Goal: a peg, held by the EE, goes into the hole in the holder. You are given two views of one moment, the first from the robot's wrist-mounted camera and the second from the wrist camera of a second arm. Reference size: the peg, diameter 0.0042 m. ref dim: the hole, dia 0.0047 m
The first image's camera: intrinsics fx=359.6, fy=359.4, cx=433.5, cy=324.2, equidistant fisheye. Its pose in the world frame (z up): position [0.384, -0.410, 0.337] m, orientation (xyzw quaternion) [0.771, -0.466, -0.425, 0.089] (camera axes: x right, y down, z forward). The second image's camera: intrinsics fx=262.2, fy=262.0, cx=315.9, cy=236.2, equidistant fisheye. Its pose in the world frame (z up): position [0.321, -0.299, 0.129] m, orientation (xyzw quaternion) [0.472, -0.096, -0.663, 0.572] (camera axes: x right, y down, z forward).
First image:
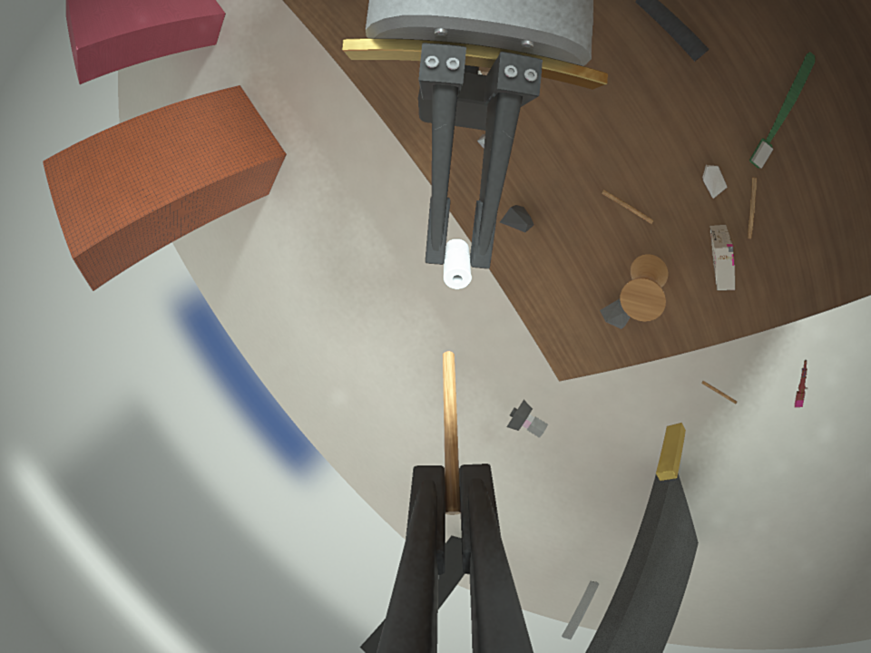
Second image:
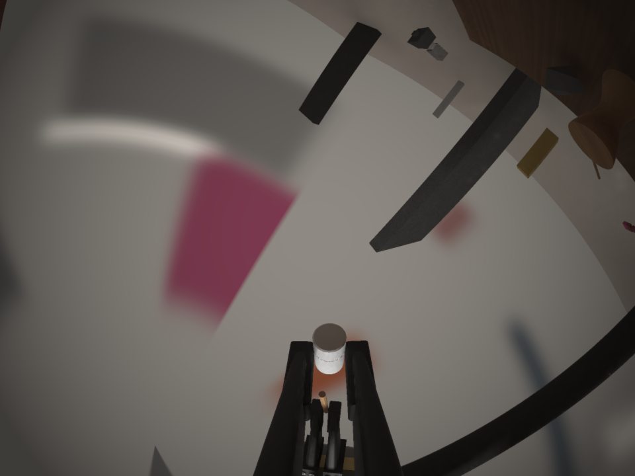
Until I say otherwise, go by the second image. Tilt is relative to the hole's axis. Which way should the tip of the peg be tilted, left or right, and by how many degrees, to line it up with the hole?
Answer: Right, 2 degrees
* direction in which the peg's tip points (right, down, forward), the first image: [0.00, -0.74, 0.68]
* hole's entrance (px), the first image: (457, 278)
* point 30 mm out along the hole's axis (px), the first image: (458, 327)
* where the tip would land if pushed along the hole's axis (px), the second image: (319, 366)
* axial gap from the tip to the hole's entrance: 46.5 mm
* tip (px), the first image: (448, 355)
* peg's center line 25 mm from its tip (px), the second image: (324, 403)

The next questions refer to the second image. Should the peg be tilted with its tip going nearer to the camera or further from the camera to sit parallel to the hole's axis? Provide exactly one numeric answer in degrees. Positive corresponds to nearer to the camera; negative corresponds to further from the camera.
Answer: -1

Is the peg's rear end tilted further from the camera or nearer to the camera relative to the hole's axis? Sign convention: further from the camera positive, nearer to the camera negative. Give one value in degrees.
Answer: 1
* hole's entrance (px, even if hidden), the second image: (329, 361)
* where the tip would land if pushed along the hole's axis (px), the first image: (448, 273)
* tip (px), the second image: (322, 394)
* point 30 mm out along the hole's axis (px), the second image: (329, 382)

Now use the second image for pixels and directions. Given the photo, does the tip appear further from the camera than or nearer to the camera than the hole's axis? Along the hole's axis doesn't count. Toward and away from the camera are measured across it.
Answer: nearer

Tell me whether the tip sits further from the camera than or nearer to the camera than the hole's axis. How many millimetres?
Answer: 2.2 mm nearer
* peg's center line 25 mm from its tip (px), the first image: (450, 418)
